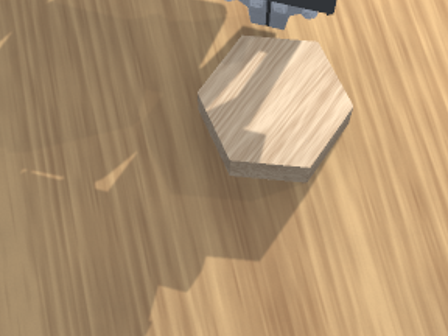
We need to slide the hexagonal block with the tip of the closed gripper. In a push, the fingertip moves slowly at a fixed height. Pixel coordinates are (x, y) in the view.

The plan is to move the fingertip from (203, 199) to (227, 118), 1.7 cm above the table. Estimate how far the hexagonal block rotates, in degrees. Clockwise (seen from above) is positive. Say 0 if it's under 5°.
15
